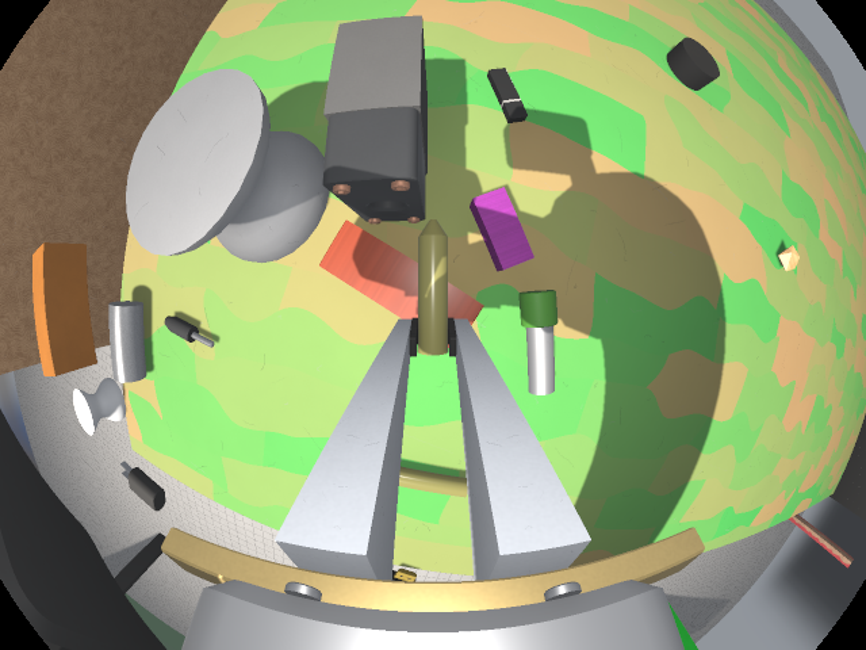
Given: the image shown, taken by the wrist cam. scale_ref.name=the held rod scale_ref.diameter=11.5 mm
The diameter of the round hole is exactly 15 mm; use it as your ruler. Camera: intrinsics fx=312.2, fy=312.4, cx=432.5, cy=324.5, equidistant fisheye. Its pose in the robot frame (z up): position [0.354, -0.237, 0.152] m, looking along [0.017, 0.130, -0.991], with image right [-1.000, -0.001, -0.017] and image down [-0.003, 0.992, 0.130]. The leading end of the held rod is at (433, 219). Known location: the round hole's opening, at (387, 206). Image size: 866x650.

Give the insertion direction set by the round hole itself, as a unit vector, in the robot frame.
[0.00, -1.00, 0.00]
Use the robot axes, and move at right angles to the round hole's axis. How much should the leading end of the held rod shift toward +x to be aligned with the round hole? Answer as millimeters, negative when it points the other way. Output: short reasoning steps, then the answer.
Move to the right ≈ -17.9 mm, along [-1.00, 0.00, -0.09]
Move away from the viewer ≈ 3.3 mm, along [0.09, 0.00, -1.00]
x: -17.9 × -1.0 + 3.3 × 0.09 = 18.2 mm
So: +18.2
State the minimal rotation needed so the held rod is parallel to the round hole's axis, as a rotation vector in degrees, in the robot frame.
[-1, 0, 0]
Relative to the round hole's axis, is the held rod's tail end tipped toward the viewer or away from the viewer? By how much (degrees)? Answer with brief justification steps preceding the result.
If it were straight, the held rod would be seen about 78° from end-on
It's seen about 77° from end-on
Its tail end leans 78 - 77 = 1° toward the viewer, so its tip points away from the viewer
So: toward, 1 degree
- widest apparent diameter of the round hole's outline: 38 px
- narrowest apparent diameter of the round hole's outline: 9 px
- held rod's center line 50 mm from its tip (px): (432, 348)
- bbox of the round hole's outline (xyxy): [368, 201, 406, 210]
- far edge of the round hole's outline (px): (388, 210)
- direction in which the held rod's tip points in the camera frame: [0.00, -0.99, -0.12]
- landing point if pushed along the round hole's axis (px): (433, 204)
